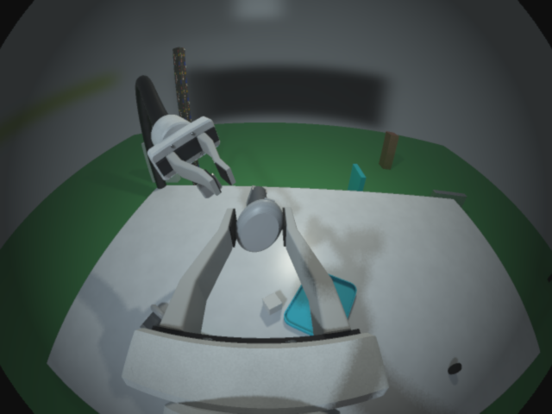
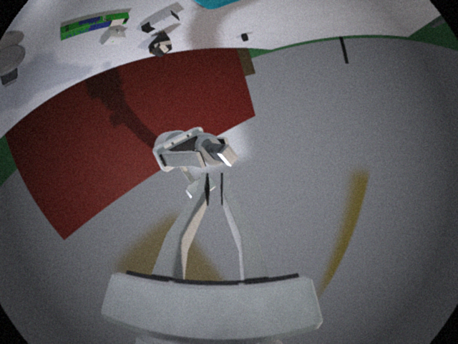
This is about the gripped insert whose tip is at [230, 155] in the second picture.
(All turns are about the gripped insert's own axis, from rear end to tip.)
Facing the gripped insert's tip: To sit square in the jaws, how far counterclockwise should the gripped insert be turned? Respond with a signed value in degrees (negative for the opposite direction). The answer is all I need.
-21.3
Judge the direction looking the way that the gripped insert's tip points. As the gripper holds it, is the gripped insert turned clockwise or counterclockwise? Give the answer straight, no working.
clockwise
